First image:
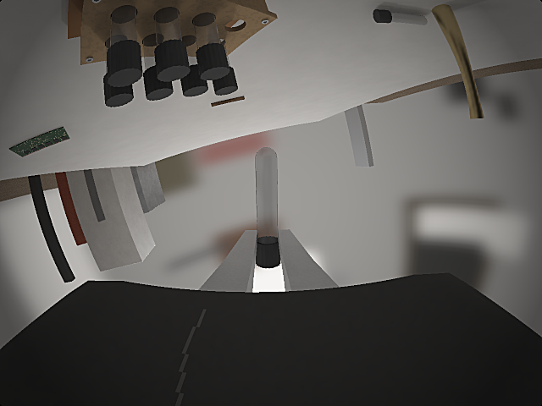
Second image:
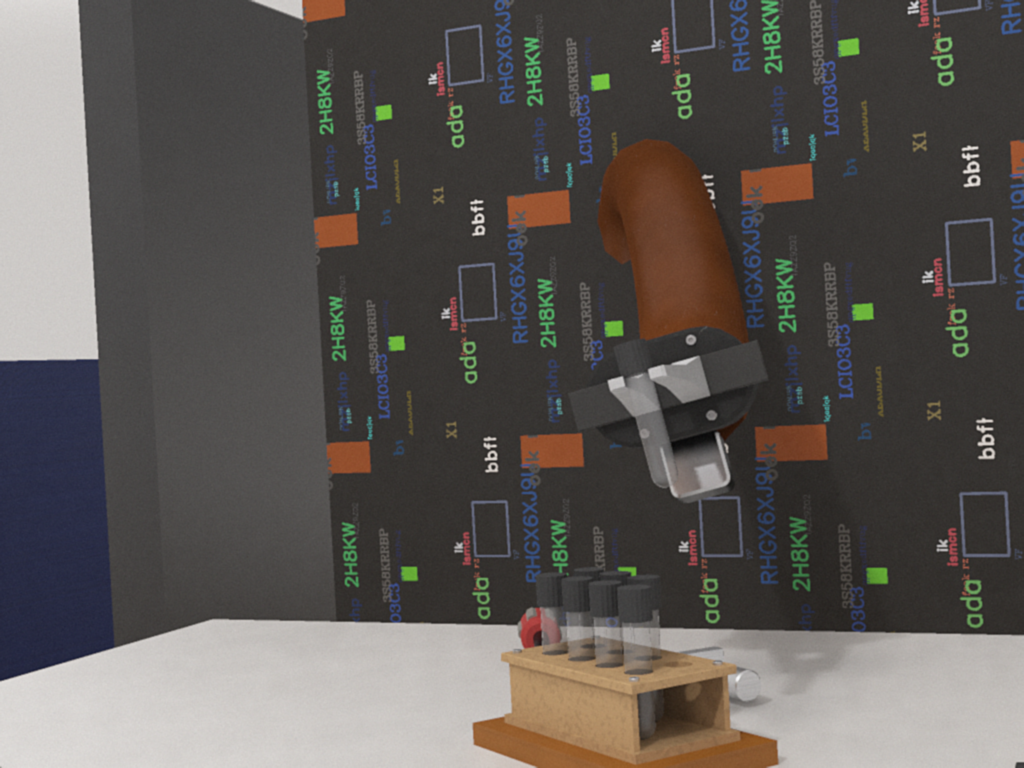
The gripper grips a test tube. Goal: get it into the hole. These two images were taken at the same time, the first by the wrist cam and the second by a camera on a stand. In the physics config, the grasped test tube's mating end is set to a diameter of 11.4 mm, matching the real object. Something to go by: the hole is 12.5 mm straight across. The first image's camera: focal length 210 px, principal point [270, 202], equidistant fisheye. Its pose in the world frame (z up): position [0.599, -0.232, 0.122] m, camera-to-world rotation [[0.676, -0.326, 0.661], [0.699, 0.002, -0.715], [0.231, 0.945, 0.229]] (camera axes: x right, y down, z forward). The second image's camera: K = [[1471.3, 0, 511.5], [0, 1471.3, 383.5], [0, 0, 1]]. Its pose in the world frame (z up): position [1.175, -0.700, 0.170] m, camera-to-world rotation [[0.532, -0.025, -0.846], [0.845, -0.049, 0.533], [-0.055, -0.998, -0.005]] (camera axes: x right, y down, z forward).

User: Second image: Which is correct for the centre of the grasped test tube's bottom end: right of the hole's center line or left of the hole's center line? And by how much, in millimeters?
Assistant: 0 mm

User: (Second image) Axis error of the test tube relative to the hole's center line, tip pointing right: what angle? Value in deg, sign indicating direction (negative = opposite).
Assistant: 12

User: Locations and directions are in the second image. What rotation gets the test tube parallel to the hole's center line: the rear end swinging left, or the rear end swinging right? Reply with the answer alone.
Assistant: right

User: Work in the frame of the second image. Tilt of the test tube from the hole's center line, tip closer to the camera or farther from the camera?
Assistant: closer

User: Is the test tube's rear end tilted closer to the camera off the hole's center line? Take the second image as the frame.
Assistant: no
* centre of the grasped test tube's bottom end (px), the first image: [266, 147]
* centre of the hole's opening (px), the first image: [235, 26]
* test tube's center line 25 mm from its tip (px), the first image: [266, 194]
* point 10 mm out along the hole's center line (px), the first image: [238, 38]
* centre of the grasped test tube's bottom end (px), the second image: [668, 486]
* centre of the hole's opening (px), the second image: [677, 664]
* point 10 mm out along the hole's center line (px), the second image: [676, 641]
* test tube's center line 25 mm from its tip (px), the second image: [652, 430]
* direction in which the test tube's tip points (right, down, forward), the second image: [0.25, 0.96, -0.11]
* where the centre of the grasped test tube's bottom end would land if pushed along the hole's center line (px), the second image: [677, 664]
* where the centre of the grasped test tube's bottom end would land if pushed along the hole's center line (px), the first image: [235, 26]

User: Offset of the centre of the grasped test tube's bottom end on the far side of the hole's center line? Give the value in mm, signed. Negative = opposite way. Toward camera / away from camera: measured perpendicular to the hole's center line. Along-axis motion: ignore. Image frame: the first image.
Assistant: 0

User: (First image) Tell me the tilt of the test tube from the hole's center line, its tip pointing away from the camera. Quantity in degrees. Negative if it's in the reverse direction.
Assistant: 4

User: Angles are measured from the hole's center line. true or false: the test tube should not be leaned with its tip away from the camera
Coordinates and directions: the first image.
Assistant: true
